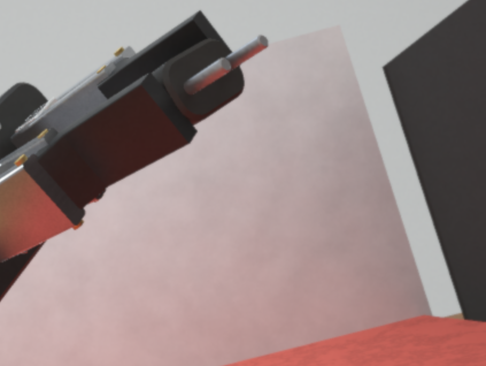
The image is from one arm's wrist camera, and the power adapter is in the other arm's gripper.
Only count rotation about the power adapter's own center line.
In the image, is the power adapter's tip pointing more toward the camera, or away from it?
Toward
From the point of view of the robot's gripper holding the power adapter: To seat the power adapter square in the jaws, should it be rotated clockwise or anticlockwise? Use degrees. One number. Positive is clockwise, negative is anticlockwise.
14
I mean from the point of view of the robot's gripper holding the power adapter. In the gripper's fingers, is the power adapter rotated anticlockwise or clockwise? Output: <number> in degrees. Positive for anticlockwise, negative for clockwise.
14
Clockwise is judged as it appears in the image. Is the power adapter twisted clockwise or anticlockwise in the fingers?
Clockwise
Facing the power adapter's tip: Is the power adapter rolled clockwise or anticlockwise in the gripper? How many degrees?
Clockwise, 14°
